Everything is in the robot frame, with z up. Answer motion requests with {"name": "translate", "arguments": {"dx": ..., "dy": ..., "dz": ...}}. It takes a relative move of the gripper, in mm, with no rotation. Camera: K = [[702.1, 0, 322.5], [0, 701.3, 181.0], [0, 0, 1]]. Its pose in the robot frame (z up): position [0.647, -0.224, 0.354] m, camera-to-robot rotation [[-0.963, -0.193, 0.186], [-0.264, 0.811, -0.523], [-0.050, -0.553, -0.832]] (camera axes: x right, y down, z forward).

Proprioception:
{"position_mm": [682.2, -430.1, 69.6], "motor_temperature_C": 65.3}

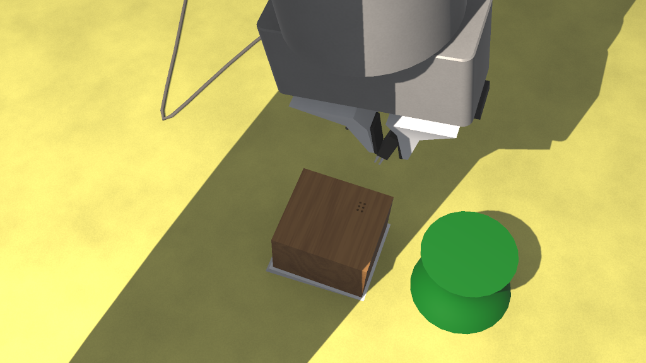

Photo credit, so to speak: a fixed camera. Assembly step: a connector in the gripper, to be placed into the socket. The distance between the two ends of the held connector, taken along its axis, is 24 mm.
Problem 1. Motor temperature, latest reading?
65.3 C

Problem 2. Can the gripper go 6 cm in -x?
{"name": "translate", "arguments": {"dx": -60.0, "dy": 0.0, "dz": 0.0}}

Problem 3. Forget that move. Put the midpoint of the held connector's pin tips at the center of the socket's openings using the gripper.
{"name": "translate", "arguments": {"dx": 8.1, "dy": 5.4, "dz": -41.3}}
